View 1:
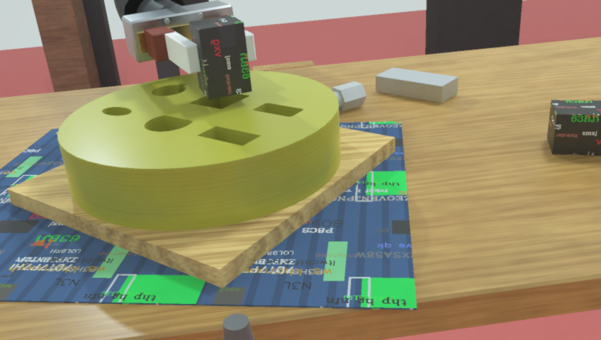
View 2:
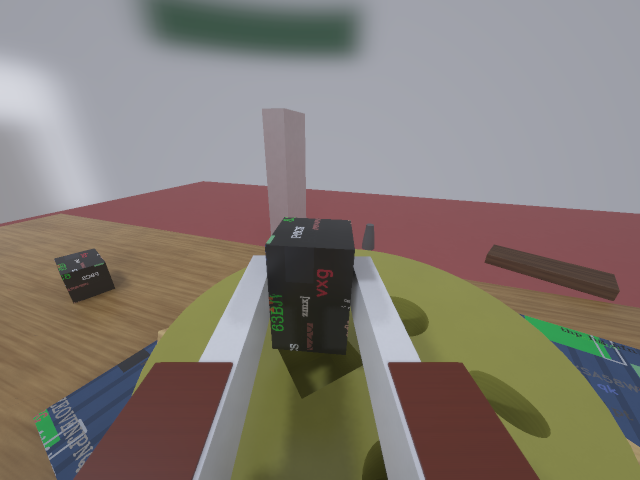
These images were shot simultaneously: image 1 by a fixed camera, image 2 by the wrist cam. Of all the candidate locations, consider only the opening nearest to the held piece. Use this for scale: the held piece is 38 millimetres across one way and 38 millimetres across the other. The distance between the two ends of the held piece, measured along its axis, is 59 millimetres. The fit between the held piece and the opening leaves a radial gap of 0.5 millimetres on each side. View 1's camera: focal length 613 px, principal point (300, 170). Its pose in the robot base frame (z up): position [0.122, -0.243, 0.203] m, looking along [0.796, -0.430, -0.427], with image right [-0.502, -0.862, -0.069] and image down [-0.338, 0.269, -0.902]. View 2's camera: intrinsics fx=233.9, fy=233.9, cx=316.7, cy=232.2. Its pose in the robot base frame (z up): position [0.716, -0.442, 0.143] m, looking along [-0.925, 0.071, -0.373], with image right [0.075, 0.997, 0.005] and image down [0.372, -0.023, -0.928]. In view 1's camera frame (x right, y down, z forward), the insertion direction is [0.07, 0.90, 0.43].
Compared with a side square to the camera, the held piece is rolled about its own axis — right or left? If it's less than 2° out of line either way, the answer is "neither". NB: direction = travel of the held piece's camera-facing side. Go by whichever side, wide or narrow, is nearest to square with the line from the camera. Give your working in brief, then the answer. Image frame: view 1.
Across its lower end, its midline runs from (204, 93) to (245, 85)
Square to the camera, that would run from (203, 92) to (246, 87)
So it's rolled about 12° right
Answer: right
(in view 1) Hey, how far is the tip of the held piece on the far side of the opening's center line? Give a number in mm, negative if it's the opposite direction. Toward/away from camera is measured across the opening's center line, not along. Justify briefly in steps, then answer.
View 1: lower end at (225, 89), opening at (219, 99)
View 2: lower end at (312, 324), opening at (317, 351)
Let g be the gap along the axis, d the offset away from view 1's camera, and s the offset to the right in view 1
s ≈ 5.7 mm
In view 1 it looks 7.8 mm out along the axis: 0.95 g + 0.31 d = 7.8
In view 2 it looks 13.8 mm out along the axis: 0.66 g - 0.72 d + 0.21 s = 13.8
Solving: g = 10.7 mm, d = -7.7 mm
Answer: -7.7
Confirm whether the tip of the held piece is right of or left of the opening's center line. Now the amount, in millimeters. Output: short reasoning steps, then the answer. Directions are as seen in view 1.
Lower end at (225, 89), opening at (219, 99)
Gap along the axis ≈ 10.7 mm
Pushed straight in, it lands at (226, 101)
Its miss has a component of 6.4 px right
Scale that way ≈ 1.13 px/mm
Offset = 6.4 / 1.13 = 5.7 mm
Answer: right, 5.7 mm
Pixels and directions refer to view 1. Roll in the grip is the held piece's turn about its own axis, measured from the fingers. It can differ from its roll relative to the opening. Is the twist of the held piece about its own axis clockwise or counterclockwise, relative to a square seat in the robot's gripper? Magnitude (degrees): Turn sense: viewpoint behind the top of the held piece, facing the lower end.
clockwise, 6°
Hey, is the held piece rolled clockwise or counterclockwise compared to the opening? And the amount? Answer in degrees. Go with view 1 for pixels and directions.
clockwise, 34°
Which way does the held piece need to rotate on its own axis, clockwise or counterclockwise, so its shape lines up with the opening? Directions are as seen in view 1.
counterclockwise
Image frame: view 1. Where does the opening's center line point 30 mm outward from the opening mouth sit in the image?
(215, 66)
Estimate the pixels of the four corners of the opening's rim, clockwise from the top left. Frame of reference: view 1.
(189, 103), (218, 90), (250, 95), (221, 109)
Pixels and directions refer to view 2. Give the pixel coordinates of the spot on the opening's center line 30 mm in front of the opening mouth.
(318, 308)
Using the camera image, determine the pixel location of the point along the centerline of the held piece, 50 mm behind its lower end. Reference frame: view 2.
(313, 248)
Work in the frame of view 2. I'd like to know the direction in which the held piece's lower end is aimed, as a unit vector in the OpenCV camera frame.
[-0.02, 0.93, 0.37]
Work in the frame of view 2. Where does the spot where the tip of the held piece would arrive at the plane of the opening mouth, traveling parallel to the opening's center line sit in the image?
(312, 338)
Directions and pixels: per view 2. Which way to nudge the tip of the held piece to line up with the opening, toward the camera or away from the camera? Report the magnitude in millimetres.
toward, 9.0 mm
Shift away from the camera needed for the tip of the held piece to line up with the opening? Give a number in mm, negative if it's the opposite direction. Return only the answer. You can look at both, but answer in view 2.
-9.0
